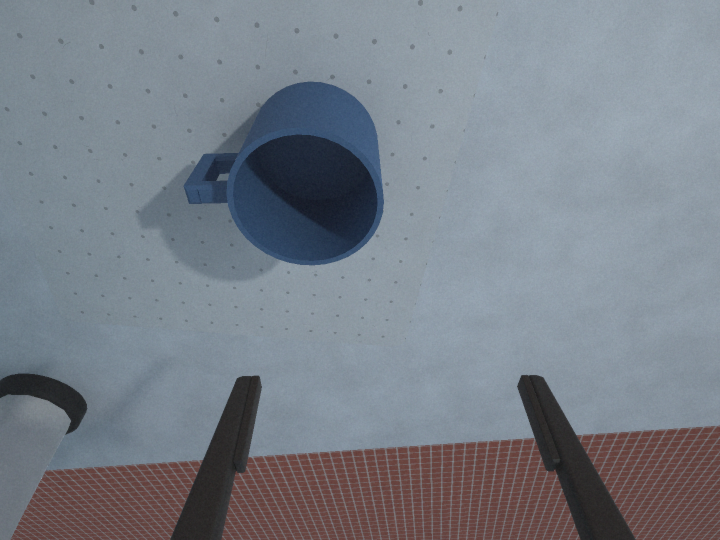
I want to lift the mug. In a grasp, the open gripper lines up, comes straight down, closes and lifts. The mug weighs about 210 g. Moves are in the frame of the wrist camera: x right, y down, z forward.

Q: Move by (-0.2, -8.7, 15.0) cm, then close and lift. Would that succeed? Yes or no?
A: Yes
